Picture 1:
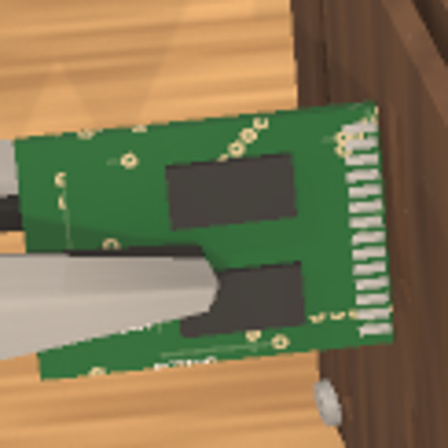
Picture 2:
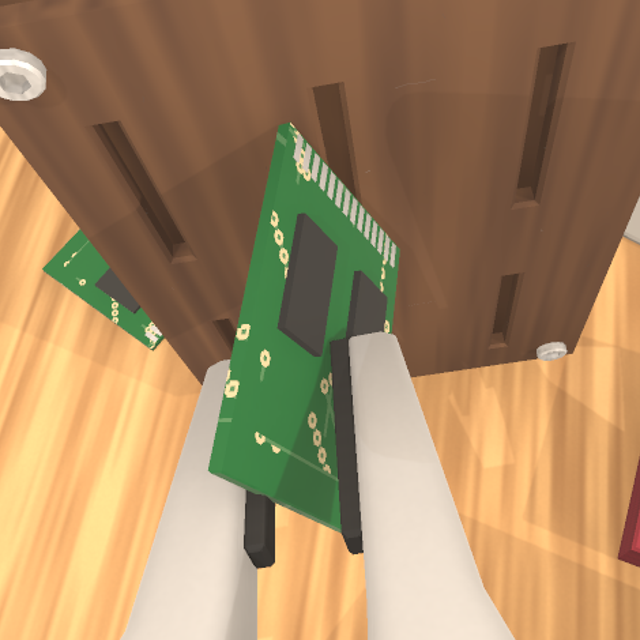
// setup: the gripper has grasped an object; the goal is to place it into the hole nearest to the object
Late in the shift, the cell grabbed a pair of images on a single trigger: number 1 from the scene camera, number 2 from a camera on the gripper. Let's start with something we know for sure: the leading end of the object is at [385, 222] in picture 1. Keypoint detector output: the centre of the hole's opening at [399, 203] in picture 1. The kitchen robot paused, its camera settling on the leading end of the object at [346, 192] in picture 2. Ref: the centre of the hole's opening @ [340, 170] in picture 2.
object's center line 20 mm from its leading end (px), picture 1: [209, 241]
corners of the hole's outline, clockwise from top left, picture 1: [389, 103], [399, 121], [408, 298], [399, 280]
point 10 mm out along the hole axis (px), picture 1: [316, 229]
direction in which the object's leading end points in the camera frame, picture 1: [0.99, -0.10, 0.13]
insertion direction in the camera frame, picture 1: [0.92, -0.30, 0.26]
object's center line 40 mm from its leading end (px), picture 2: [300, 507]
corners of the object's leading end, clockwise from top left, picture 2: [279, 123], [290, 120], [400, 248], [390, 250]
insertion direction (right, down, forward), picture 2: [-0.11, -0.86, 0.49]
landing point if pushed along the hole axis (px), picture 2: [344, 181]
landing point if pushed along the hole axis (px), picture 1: [400, 217]
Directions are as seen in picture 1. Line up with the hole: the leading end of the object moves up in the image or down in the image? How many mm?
up, 1.7 mm
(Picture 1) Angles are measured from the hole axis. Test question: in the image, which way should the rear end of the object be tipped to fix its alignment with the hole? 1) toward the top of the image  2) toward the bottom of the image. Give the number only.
2
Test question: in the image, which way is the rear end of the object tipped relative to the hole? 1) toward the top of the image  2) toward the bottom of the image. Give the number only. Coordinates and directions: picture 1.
1
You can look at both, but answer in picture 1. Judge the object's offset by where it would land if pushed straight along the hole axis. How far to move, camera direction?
1.8 mm toward the camera.
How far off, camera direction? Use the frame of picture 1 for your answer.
1.8 mm too far from the camera.
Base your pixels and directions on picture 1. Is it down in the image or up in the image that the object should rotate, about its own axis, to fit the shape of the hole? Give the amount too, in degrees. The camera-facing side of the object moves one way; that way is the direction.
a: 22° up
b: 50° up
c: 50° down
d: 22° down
d
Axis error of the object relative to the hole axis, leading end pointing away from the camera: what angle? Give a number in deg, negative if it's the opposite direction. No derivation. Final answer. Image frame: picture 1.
-8
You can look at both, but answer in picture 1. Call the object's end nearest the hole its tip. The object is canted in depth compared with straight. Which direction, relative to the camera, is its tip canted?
Toward the camera
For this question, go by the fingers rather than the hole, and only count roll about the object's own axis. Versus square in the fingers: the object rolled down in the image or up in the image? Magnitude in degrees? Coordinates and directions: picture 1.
up, 18°
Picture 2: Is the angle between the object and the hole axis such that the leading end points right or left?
right
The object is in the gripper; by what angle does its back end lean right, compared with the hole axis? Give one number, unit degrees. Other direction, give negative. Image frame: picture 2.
-14
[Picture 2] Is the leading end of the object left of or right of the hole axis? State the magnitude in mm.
right, 0.3 mm
